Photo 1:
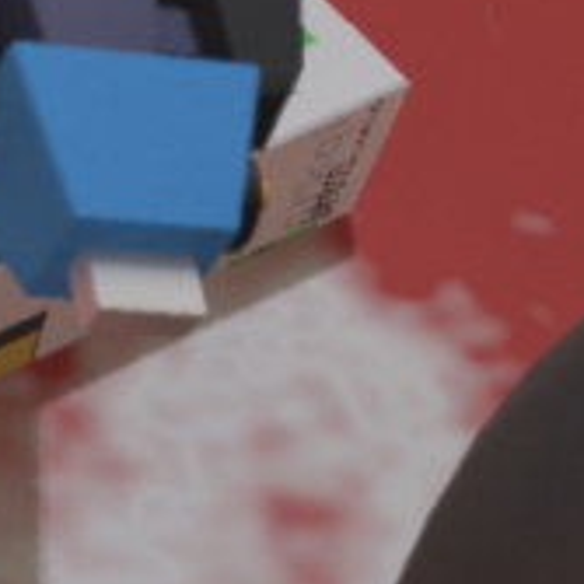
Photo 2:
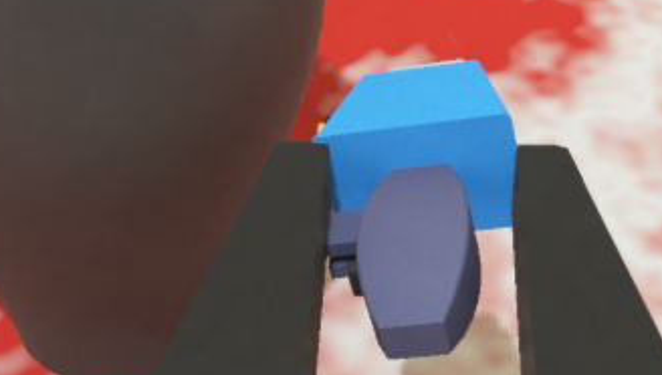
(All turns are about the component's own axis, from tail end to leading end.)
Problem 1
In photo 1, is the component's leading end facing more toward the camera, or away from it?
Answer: Toward
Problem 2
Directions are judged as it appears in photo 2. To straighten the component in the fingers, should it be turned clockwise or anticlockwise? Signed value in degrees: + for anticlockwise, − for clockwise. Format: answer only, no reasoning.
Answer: -11
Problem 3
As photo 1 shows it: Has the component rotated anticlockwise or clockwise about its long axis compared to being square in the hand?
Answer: Clockwise
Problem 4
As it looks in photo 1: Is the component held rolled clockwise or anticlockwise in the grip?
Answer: Clockwise
